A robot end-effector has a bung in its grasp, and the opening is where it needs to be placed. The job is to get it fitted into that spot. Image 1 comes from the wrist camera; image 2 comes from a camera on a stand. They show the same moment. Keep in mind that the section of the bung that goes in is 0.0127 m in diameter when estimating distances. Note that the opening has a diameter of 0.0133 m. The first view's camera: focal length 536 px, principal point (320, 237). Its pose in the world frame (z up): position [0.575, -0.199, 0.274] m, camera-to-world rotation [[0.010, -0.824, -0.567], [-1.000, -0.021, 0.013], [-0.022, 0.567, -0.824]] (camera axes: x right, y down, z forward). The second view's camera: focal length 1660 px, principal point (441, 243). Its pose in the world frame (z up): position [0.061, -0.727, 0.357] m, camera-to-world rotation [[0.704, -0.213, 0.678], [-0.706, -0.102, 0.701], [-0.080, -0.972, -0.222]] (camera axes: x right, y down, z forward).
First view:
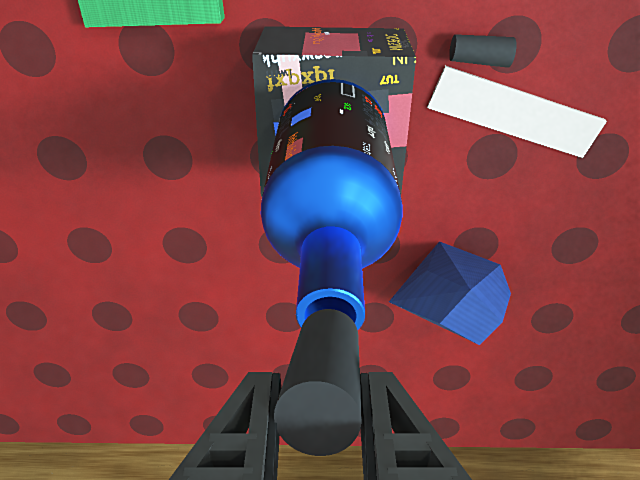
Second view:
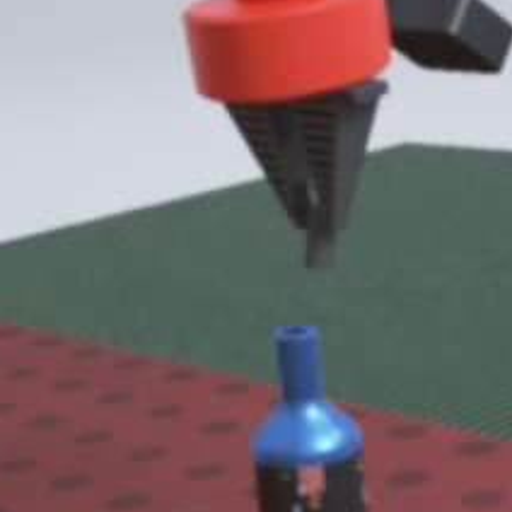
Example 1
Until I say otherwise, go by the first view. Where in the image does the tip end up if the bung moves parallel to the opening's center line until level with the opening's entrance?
(330, 265)
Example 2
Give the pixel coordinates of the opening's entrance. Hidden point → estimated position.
(330, 316)
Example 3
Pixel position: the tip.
(329, 335)
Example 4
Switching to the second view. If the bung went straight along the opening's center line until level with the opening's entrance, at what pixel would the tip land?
(323, 322)
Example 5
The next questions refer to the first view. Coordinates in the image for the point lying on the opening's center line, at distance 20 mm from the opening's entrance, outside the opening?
(329, 377)
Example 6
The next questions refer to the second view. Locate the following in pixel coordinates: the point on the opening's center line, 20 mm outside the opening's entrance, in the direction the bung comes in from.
(290, 285)
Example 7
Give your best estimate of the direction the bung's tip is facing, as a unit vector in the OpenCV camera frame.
[-0.08, 1.00, -0.03]
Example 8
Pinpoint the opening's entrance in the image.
(294, 331)
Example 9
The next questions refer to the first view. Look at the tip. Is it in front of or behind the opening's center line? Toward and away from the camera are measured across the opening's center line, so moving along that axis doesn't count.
In front
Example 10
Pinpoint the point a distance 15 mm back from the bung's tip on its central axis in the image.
(323, 376)
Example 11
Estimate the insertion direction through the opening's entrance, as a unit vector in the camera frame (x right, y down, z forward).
[0.02, -0.57, 0.82]
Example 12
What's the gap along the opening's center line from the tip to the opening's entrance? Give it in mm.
23 mm
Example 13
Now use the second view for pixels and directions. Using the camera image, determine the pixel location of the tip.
(318, 269)
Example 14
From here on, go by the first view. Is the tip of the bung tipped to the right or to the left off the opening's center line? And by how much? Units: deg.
3° right
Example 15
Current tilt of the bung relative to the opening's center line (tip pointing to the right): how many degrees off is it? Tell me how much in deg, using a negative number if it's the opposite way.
3
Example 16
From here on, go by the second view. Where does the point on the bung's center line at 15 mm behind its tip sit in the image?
(321, 233)
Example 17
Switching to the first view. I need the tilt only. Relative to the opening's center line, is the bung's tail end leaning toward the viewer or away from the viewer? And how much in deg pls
17° toward
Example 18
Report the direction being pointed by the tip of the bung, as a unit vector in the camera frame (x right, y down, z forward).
[0.08, -0.30, 0.95]
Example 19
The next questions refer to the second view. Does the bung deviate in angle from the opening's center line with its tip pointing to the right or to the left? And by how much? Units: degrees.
11° left
